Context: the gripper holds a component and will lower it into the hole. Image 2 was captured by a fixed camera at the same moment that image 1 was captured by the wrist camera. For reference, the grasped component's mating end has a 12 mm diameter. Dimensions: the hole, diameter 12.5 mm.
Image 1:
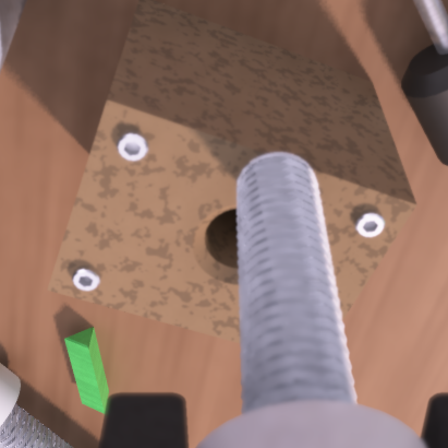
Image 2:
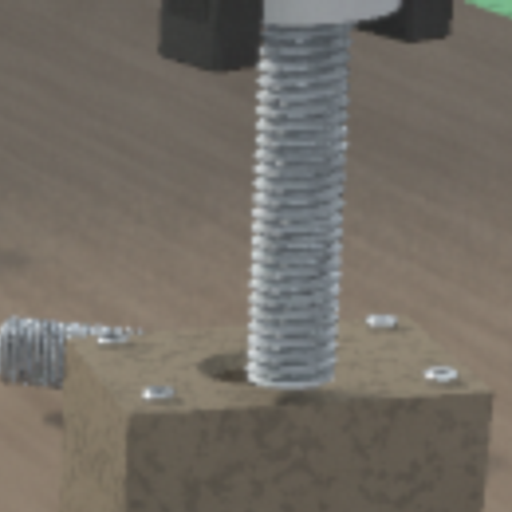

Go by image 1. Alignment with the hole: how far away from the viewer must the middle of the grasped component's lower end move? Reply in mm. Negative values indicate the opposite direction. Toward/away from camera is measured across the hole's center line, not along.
13

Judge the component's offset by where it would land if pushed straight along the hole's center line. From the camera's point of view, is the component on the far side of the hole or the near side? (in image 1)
The near side

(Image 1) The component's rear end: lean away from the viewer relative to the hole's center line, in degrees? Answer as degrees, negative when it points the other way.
1

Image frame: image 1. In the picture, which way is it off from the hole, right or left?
right

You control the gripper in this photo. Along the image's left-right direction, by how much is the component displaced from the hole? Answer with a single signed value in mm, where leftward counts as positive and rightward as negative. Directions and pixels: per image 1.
-6 mm
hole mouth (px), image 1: x=242, y=246
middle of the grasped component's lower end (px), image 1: x=276, y=184
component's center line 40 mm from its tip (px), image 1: x=299, y=401
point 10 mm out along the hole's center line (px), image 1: x=243, y=287
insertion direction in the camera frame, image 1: [0.00, -0.57, 0.82]
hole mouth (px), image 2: x=257, y=367
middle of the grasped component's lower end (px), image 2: x=290, y=377
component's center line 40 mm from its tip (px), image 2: x=304, y=78
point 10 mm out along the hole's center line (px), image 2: x=261, y=297
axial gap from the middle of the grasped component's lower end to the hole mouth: 3 mm
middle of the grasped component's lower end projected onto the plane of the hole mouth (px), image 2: x=289, y=398
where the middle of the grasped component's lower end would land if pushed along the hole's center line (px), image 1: x=275, y=173

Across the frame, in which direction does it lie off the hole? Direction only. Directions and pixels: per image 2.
right

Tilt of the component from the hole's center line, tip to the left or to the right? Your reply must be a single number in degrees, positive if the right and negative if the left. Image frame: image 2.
1

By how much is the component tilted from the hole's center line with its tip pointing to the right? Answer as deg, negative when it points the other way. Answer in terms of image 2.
1
